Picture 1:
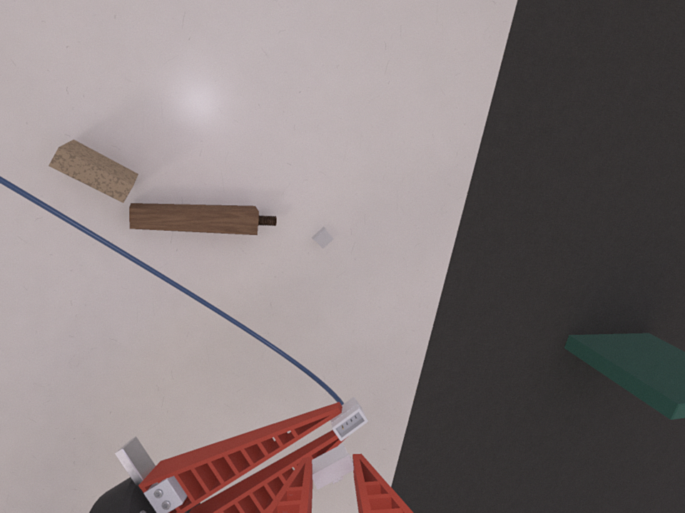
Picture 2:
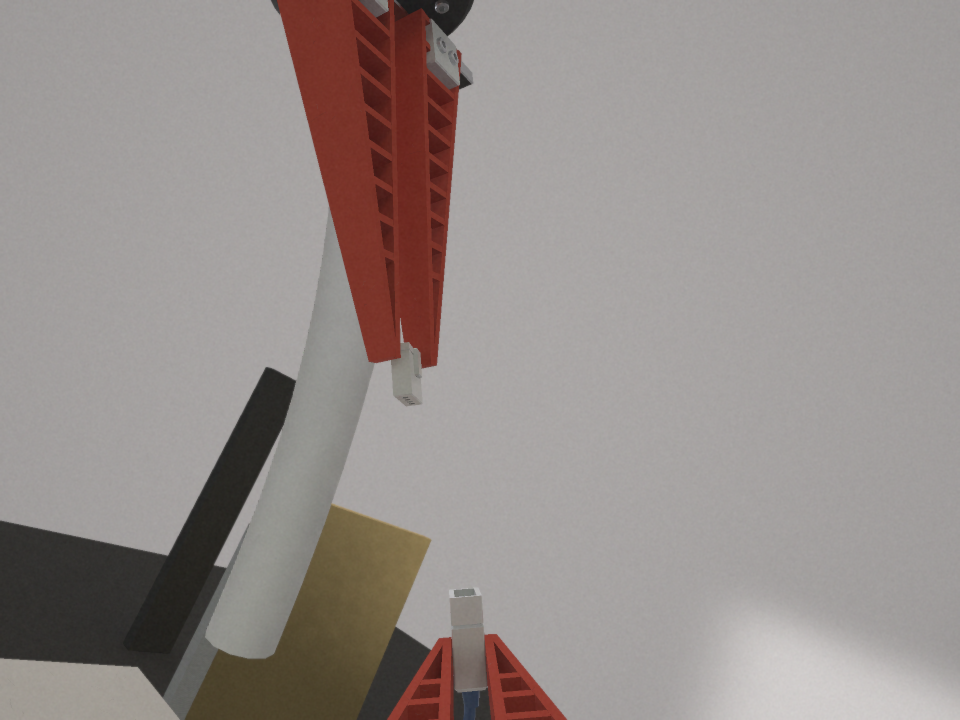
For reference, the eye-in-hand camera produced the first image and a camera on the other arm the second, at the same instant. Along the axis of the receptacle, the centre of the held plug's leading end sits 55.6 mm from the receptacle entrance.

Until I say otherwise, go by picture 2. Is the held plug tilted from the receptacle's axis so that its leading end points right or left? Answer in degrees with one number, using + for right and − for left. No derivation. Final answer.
2
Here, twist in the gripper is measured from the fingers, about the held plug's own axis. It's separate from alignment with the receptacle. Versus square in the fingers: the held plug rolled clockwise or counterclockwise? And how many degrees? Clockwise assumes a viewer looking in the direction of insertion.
22° counterclockwise
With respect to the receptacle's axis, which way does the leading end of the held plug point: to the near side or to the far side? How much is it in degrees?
3° to the near side
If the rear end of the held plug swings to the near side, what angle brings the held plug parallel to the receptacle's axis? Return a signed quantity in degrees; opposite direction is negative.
3
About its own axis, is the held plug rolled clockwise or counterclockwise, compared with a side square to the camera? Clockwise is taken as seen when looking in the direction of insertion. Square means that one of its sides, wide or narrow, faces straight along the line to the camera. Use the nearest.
Clockwise
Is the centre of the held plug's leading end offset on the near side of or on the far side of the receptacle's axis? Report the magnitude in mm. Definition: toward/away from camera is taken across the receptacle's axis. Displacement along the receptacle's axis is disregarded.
9 mm to the near side
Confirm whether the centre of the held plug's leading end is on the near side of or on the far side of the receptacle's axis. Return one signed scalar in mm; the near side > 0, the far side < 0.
9
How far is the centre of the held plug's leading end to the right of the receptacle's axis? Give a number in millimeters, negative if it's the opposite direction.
-13
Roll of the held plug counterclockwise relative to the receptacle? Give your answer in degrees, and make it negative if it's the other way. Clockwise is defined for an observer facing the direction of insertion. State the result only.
-9
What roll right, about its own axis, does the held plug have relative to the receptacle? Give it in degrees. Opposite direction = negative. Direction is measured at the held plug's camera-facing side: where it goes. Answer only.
-9
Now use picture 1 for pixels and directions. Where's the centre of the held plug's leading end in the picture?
(329, 457)
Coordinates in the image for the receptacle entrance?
(350, 424)
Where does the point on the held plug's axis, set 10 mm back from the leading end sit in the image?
(332, 466)
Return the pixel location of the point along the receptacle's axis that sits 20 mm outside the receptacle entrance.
(354, 438)
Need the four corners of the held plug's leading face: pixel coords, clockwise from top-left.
(311, 460), (343, 443), (348, 455), (316, 472)
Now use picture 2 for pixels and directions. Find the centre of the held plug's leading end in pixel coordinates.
(408, 400)
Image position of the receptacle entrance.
(464, 592)
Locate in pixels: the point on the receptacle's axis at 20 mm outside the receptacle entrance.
(460, 521)
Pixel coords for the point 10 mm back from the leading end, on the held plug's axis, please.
(406, 368)
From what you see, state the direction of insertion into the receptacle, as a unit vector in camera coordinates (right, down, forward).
[0.07, 0.97, -0.23]
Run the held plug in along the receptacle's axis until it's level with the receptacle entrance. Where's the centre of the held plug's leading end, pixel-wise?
(417, 600)
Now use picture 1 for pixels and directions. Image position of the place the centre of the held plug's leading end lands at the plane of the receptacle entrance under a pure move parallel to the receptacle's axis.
(322, 415)
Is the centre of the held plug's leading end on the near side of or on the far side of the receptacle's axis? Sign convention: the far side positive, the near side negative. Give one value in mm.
-9
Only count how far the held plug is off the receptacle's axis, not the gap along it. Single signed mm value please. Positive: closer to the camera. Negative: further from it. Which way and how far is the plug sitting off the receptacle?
9
